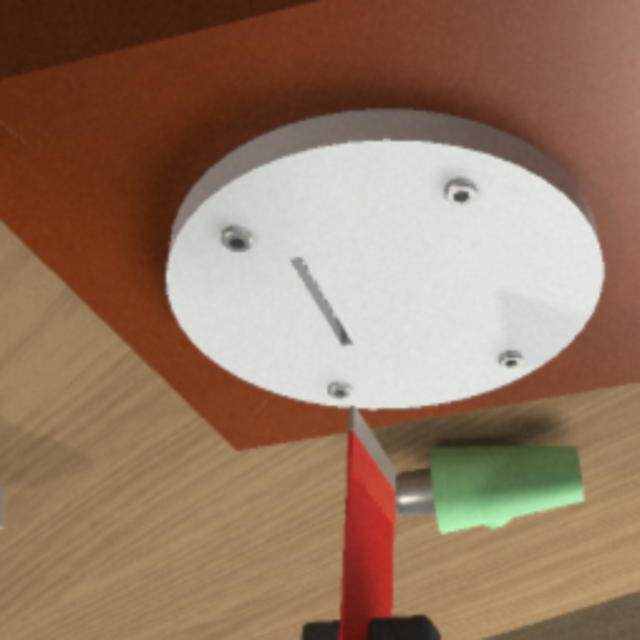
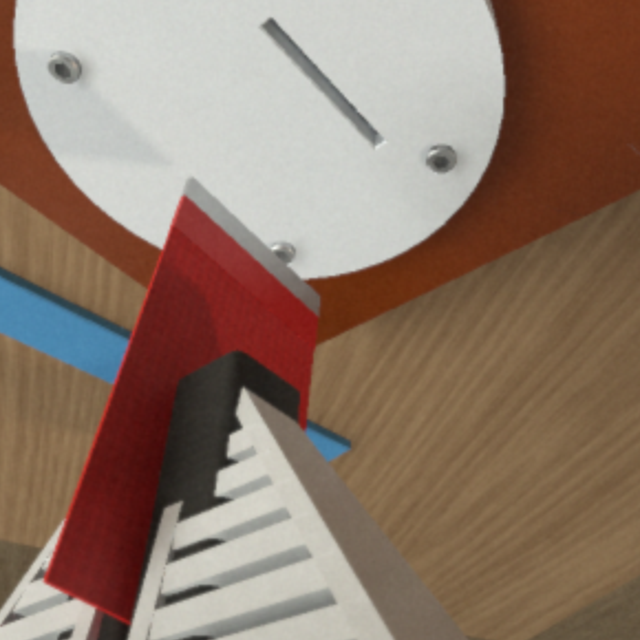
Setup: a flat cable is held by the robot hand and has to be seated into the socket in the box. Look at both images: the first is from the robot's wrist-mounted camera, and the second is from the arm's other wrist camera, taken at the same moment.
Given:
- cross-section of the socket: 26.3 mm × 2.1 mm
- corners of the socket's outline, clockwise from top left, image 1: (289, 260), (301, 258), (351, 343), (341, 345)
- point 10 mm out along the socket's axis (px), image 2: (320, 125)

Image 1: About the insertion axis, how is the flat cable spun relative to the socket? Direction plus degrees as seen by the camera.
CW 2°

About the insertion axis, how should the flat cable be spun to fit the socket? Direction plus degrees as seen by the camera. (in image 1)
CCW 2°

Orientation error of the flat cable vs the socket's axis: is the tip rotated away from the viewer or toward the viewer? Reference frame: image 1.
toward

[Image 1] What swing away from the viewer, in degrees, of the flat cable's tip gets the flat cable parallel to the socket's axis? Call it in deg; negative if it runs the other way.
3
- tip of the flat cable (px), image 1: (374, 440)
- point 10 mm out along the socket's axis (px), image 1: (322, 352)
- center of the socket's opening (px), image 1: (322, 305)
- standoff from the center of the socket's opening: 28.5 mm

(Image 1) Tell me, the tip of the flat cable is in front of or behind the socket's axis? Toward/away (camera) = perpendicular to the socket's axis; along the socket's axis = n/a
in front

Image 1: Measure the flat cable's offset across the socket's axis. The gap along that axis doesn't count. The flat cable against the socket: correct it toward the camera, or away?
away

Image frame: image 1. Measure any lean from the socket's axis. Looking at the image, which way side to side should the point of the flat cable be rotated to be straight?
Left

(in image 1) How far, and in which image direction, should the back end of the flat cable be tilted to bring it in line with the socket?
3° to the right
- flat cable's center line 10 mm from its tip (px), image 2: (247, 293)
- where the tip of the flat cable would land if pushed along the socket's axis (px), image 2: (285, 118)
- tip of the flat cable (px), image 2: (258, 241)
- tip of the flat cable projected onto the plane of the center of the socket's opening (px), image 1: (370, 295)
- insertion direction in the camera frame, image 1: [-0.08, -0.86, 0.51]
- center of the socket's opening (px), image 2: (326, 87)
